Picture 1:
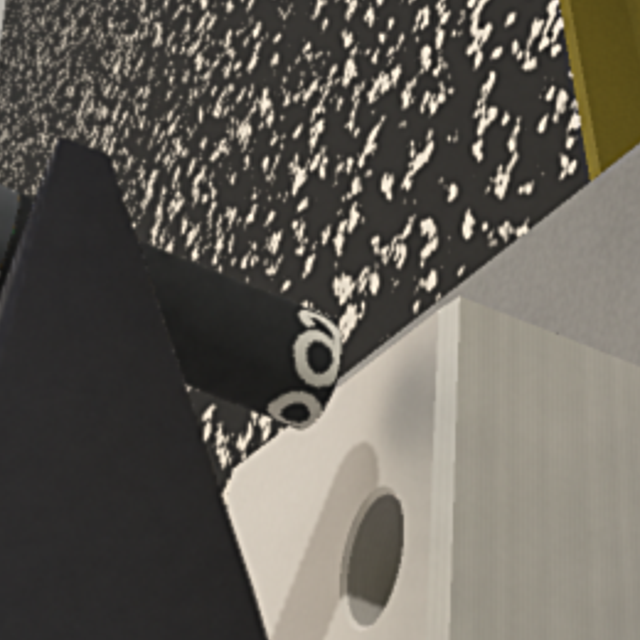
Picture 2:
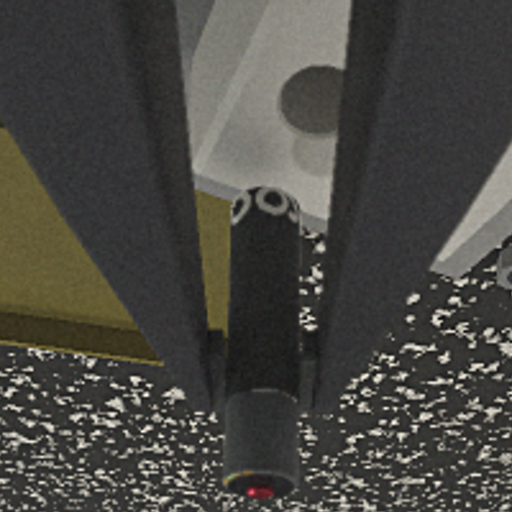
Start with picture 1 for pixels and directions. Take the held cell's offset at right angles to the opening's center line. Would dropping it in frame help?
Yes

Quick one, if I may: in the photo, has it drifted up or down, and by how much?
Up, 13 mm

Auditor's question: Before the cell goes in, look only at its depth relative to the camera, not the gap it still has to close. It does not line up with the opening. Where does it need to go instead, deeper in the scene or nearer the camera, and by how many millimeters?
Nearer the camera, 4 mm
